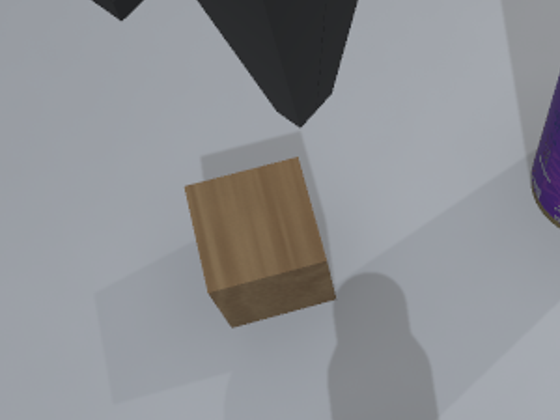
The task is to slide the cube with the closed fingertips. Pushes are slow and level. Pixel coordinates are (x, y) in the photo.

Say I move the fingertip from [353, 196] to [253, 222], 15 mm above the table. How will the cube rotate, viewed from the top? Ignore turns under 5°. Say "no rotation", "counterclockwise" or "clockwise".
counterclockwise

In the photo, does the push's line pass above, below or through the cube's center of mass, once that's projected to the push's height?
Above it

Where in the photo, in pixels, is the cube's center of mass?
[263, 245]

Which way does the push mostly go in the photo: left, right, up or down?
left
